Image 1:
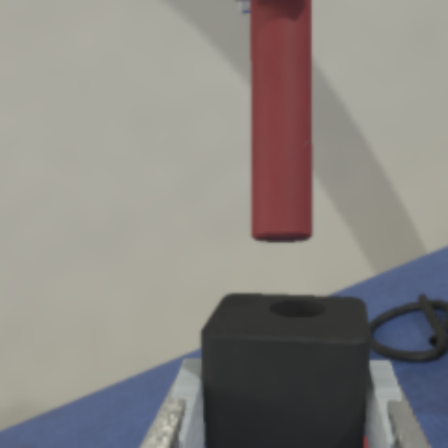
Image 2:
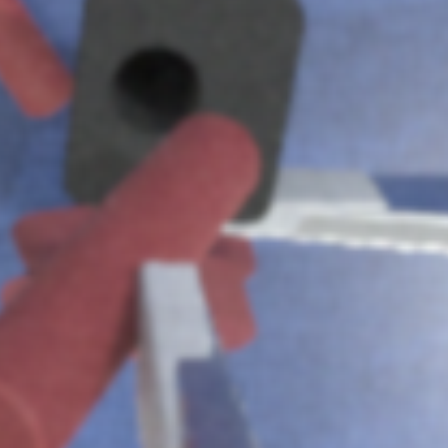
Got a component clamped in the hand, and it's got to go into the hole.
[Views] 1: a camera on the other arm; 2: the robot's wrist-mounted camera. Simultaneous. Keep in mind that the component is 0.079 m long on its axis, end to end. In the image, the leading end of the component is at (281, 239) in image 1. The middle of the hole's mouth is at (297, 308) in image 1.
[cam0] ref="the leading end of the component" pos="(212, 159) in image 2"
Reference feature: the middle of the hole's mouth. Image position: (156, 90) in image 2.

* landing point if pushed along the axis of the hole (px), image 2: (206, 118)
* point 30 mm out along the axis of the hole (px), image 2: (159, 157)

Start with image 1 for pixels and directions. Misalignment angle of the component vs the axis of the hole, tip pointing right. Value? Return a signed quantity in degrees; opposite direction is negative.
+1
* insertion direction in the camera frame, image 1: [0.00, 0.94, 0.34]
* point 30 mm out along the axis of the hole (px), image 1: (300, 182)

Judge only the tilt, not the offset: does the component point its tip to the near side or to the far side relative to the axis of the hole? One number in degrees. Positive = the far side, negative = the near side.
-18

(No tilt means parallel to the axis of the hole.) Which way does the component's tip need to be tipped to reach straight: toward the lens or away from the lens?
Away from the lens, by 18°.
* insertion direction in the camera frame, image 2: [0.10, -0.35, 0.93]
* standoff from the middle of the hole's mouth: 18.4 mm

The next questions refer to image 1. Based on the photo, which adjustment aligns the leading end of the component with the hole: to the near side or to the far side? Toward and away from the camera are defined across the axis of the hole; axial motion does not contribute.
far side

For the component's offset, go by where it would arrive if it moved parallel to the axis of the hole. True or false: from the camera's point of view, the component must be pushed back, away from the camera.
True
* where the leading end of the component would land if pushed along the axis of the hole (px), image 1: (280, 318)
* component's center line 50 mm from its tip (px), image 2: (86, 309)
